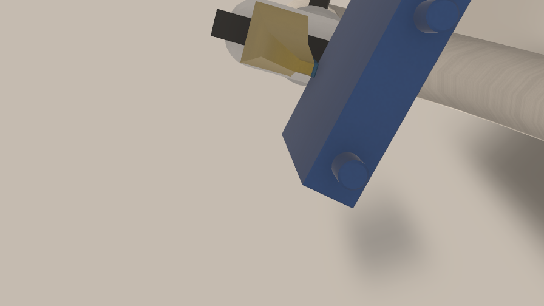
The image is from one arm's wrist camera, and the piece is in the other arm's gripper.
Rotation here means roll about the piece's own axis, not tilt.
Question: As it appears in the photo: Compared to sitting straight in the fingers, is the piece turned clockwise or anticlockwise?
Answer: Clockwise
